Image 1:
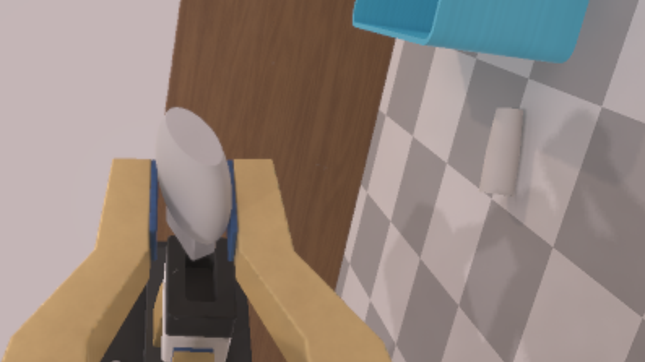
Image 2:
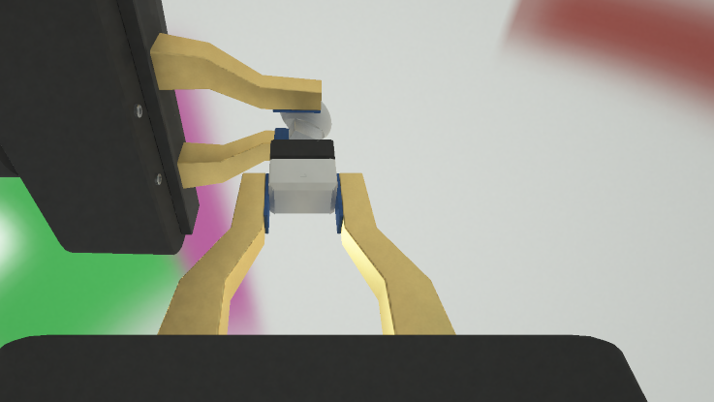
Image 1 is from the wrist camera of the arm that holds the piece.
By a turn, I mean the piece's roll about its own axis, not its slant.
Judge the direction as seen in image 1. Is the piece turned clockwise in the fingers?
No

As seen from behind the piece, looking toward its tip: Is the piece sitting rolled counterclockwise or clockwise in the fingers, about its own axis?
Counterclockwise
